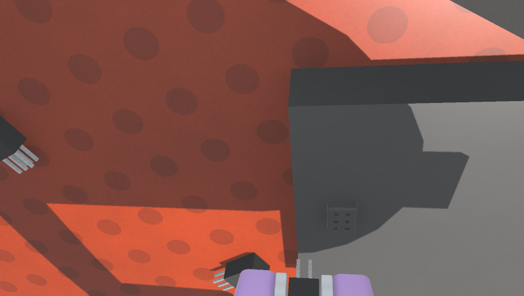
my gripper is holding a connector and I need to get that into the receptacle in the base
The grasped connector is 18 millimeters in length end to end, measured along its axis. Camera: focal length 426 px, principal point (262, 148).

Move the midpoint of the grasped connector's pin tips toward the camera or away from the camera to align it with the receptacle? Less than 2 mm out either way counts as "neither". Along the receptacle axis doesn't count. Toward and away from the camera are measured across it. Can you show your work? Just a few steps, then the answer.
Tip at (304, 268), receptacle at (341, 222)
Gap along the axis ≈ 10.1 mm
Pushed straight in, it lands at (304, 232)
Its miss has a component of 10.3 px away from the camera
Scale that way ≈ 2.72 px/mm
Offset = 10.3 / 2.72 = 3.8 mm
So: toward
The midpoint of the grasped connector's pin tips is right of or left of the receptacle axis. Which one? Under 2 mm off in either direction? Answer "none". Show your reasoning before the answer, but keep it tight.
Tip at (304, 268), receptacle at (341, 222)
Gap along the axis ≈ 10.1 mm
Pushed straight in, it lands at (304, 232)
Its miss has a component of 37.1 px left
Scale that way ≈ 4.3 px/mm
Offset = 37.1 / 4.3 = 8.6 mm
So: left
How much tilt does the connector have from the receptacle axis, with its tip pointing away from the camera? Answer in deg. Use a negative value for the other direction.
8
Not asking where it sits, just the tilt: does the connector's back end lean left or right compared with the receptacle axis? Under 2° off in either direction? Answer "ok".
ok
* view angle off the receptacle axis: 50°
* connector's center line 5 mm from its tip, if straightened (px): (303, 288)
